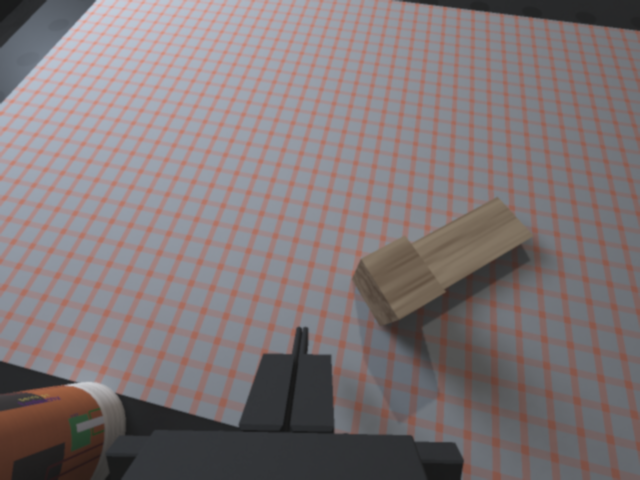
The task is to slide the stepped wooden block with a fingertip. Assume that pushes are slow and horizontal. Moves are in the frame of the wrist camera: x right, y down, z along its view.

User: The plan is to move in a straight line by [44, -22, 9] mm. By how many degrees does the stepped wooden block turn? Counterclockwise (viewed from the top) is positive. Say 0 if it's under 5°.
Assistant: 0

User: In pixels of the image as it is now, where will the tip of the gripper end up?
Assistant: [382, 289]
